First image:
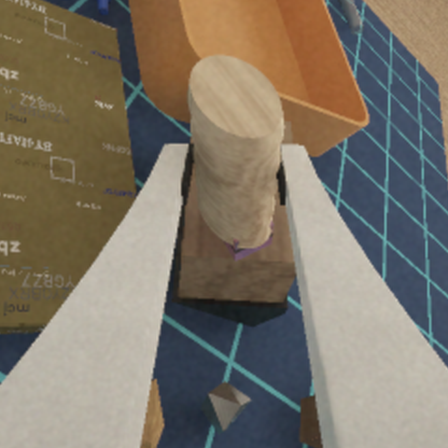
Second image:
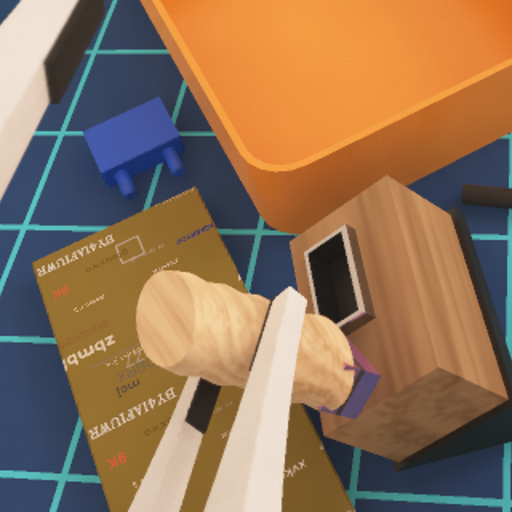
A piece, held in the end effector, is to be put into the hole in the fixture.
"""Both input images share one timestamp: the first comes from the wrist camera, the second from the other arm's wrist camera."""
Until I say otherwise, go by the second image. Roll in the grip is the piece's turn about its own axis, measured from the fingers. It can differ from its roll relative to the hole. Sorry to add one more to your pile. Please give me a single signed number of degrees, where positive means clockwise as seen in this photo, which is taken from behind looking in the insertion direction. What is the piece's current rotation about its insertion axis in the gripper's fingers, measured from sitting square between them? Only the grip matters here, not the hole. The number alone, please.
-28
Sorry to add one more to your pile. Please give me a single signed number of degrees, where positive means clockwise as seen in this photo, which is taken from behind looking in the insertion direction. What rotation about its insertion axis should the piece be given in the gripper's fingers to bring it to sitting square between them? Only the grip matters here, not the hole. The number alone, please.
28
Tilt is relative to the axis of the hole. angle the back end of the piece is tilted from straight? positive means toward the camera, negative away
-5°
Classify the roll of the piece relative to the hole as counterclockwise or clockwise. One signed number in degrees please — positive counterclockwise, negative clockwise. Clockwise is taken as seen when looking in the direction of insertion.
+28
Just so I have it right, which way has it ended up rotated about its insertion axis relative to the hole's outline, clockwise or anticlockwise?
Anticlockwise
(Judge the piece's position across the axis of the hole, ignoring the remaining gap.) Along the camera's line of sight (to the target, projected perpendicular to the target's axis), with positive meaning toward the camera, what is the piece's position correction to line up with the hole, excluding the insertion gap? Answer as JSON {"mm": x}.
{"mm": -19}
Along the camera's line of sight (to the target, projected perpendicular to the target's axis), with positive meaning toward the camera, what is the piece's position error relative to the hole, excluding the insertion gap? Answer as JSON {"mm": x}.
{"mm": 19}
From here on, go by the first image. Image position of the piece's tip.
(233, 222)
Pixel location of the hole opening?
(234, 158)
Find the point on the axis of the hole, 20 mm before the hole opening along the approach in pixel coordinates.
(242, 118)
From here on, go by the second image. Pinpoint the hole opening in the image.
(332, 280)
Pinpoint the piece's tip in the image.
(346, 369)
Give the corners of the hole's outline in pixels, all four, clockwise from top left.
(307, 253), (341, 231), (358, 309), (322, 333)
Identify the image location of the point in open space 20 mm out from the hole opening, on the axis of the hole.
(281, 255)
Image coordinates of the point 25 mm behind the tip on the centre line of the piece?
(269, 347)
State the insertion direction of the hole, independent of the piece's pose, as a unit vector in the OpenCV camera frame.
[0.62, 0.47, 0.63]
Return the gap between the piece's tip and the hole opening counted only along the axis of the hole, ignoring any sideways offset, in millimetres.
1
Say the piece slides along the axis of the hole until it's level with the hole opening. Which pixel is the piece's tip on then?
(349, 370)
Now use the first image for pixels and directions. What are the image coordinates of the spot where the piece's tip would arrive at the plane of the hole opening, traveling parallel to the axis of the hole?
(233, 225)
